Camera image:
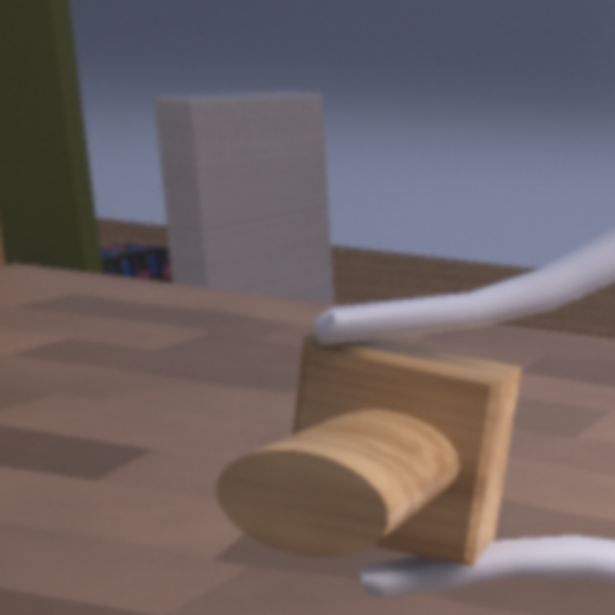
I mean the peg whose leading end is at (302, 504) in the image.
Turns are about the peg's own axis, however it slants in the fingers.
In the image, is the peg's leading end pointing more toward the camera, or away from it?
toward

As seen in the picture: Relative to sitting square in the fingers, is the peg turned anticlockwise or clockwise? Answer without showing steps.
clockwise
